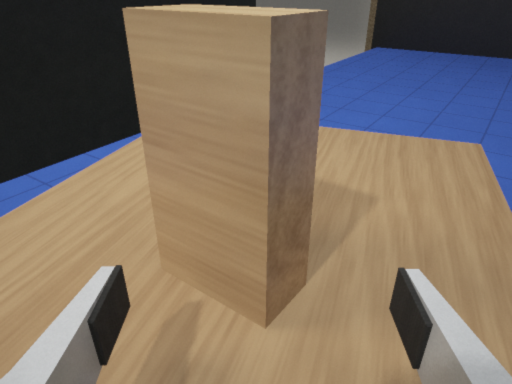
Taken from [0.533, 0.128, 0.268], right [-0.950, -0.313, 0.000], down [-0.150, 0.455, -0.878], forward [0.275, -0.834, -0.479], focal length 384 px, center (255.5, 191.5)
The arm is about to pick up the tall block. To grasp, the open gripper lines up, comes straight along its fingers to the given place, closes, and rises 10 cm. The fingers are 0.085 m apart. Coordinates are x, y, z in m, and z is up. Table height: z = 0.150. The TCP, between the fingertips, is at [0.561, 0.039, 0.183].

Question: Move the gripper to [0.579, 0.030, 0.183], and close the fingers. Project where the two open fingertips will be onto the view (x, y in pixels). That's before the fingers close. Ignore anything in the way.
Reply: [98, 258] and [338, 260]

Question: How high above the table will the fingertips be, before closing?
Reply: 0.033 m

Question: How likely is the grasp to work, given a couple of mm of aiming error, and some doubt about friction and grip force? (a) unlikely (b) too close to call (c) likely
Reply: a

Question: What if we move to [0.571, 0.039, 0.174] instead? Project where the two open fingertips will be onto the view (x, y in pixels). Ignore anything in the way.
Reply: [105, 299] and [356, 302]

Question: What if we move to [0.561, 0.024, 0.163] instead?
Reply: [159, 299] and [384, 301]

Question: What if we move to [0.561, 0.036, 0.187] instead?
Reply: [131, 268] and [395, 270]

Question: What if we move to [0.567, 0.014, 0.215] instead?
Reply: [140, 160] and [391, 162]

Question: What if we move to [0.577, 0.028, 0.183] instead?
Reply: [107, 254] and [345, 256]

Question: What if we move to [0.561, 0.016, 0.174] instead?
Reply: [166, 263] and [390, 265]

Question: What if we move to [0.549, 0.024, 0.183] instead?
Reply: [182, 263] and [430, 265]

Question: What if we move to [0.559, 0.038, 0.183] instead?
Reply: [133, 284] and [399, 287]
